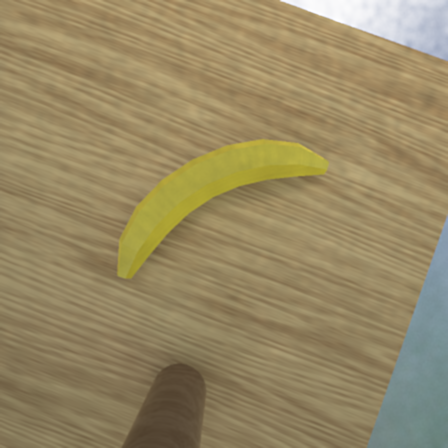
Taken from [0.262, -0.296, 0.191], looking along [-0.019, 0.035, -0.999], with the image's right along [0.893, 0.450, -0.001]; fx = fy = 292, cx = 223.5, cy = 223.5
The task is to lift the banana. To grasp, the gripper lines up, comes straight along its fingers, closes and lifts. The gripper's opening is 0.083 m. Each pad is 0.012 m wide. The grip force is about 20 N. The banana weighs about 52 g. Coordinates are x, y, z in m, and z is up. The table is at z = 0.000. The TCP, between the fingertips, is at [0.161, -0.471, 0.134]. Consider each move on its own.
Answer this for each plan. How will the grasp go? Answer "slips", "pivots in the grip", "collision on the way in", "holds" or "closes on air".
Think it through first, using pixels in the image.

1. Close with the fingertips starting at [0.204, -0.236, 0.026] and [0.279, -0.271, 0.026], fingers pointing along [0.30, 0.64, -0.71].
Open fingertips: [180, 97] and [270, 210]
Their height above the table: 0.026 m
Way in: clear.
The fingers overlap it by 0.001 m from their tips.
They meet a corner or a slope.
That's too steep for friction to hold.
Answer: slips

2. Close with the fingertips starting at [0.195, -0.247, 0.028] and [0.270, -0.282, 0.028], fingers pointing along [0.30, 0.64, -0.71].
Open fingertips: [157, 105] and [247, 220]
Their height above the table: 0.028 m
Way in: clear.
Between the pads: nothing. They close 0.001 m to the side of it.
Answer: closes on air

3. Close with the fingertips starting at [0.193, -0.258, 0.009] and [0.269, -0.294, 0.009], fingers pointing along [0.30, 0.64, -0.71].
Open fingertips: [153, 133] and [234, 237]
Their height above the table: 0.009 m
Way in: clear.
The fingers overlap it by 0.025 m from their tips.
Width at the pads: 0.027 m
Once gripped, the pads press on it about 5° from head-on.
Weight: about 52 g
Center of mass: [208, 188]
The pads can hold that.
Answer: holds
